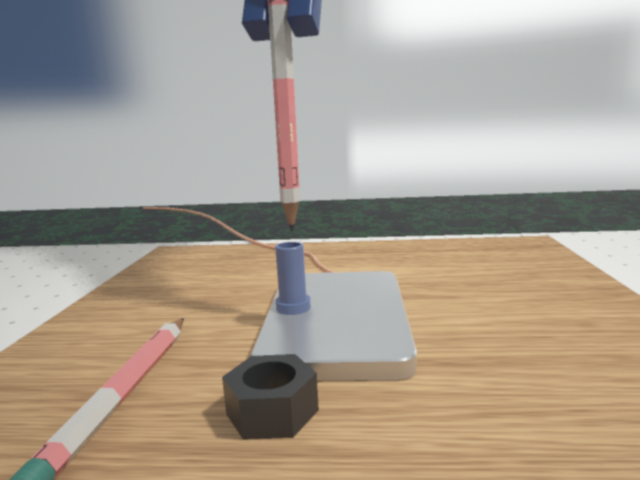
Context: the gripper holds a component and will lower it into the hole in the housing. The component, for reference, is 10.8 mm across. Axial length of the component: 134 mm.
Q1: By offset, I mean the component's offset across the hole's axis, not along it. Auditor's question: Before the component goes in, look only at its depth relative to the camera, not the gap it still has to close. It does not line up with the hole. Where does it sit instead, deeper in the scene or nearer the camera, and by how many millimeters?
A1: Deeper in the scene, 5 mm
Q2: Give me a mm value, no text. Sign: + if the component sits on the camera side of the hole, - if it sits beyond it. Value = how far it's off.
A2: -5
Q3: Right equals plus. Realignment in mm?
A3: -2 mm
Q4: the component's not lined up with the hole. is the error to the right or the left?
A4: to the right
